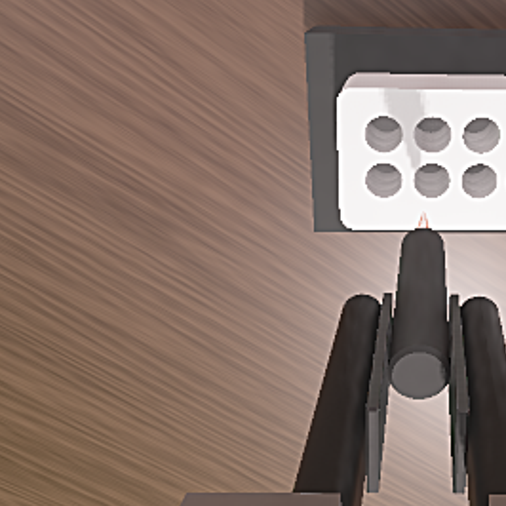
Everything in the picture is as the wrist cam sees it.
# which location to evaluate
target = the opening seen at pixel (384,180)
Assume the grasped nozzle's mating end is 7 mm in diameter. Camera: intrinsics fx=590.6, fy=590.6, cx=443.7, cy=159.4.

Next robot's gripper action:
Shift the grasped nozzle 14 mm left and 8 mm closer to the camera. Then slide it straight in.
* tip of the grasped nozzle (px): (423, 213)
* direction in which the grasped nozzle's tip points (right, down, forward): [-0.02, -0.29, 0.96]
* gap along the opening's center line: 8 mm
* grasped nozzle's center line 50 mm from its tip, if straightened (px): (427, 295)
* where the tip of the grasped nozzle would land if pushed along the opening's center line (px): (423, 204)
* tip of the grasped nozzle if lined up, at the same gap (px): (382, 188)
